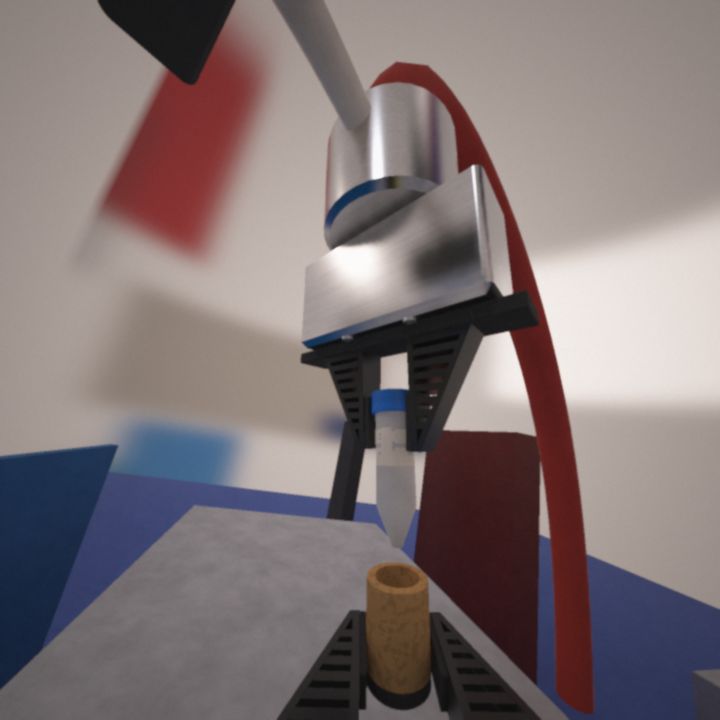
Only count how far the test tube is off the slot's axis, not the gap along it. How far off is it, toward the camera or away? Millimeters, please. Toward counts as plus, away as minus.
+1.4 mm
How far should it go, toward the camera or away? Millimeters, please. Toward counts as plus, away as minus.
-1.4 mm
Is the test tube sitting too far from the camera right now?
No
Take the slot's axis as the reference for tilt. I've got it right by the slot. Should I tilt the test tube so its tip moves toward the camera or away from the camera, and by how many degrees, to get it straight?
Tip away from the camera, 4.3°
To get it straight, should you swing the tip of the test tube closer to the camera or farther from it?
farther
